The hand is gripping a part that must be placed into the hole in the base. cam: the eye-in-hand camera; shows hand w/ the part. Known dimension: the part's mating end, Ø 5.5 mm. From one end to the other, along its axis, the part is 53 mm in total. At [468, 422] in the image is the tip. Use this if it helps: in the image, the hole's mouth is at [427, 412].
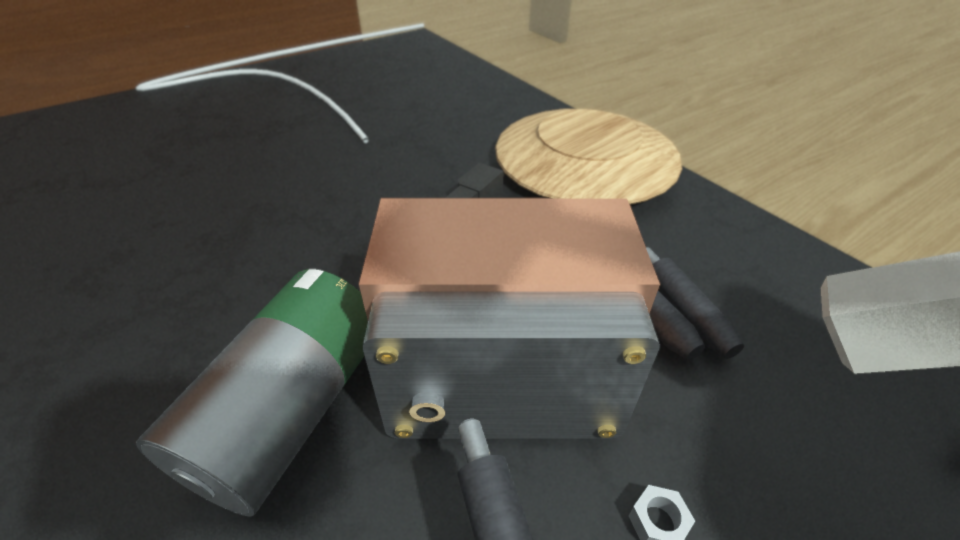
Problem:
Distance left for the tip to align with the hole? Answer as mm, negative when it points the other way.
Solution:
10.2

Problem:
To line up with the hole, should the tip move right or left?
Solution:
Left
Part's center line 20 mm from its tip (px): [494, 508]

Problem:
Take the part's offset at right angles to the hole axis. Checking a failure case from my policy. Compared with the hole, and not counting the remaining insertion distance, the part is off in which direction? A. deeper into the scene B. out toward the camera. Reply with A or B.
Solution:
B

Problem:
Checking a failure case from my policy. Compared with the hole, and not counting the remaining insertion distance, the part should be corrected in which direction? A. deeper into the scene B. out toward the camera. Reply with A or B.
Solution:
A

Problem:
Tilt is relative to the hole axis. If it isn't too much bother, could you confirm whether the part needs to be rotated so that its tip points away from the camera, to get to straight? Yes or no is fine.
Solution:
Yes

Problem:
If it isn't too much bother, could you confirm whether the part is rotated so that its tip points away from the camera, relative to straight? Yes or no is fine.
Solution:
No

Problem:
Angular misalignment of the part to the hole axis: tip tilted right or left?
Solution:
Left
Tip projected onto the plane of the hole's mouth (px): [468, 400]
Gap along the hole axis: 6.0 mm
